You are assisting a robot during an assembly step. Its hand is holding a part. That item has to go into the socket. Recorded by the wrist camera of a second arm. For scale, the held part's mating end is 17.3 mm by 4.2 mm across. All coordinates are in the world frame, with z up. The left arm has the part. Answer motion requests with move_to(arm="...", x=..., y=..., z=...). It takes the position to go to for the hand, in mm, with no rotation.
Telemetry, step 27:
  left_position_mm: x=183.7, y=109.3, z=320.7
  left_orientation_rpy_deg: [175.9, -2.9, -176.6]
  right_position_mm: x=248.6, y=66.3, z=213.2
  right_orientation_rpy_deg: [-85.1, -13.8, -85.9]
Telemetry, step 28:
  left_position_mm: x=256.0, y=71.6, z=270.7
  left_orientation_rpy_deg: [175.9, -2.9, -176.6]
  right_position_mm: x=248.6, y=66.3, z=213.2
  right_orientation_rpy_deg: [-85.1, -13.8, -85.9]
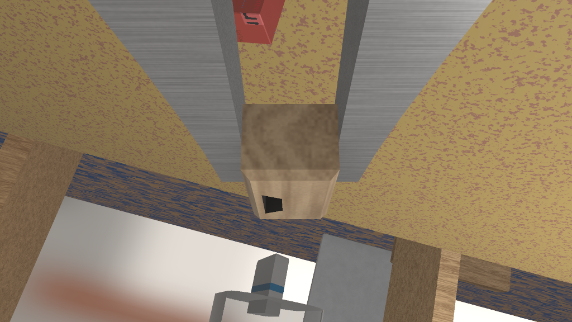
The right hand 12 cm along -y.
move_to(arm="right", x=248.6, y=-53.7, z=213.2)
